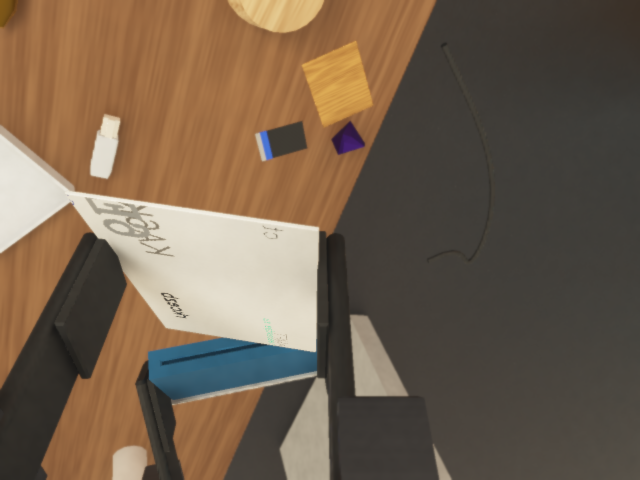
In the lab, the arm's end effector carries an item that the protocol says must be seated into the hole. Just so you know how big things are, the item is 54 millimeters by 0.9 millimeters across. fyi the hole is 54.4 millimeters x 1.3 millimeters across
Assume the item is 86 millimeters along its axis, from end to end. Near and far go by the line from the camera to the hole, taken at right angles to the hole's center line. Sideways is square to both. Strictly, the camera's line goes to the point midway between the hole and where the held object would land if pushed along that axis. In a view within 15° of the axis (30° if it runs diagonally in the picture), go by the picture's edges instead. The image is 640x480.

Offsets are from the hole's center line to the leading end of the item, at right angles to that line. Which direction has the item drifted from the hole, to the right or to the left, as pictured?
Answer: It has drifted to the right.

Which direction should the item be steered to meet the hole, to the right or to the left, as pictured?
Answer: It should be steered to the left.

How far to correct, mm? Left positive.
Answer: 2.5 mm

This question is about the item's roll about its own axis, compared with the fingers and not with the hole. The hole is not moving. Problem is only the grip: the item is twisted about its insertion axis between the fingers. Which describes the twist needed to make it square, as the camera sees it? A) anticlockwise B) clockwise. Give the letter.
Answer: A

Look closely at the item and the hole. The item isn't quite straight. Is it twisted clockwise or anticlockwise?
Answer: clockwise

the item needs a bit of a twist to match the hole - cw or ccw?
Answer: ccw
